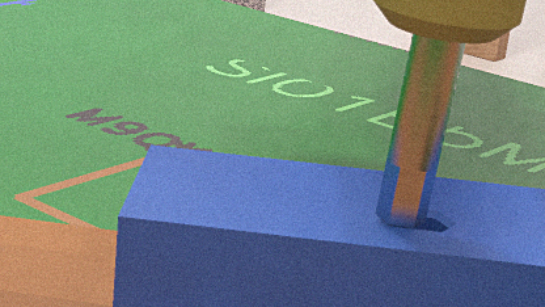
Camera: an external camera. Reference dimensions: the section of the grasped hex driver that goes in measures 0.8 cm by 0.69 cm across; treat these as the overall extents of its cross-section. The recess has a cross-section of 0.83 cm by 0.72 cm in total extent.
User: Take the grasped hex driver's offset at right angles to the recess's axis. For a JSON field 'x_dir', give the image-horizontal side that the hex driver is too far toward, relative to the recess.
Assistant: left
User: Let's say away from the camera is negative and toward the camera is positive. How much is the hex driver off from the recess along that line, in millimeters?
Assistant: +3 mm
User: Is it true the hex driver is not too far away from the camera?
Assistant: Yes
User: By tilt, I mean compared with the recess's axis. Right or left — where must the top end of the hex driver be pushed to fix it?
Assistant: It must be pushed to the left.
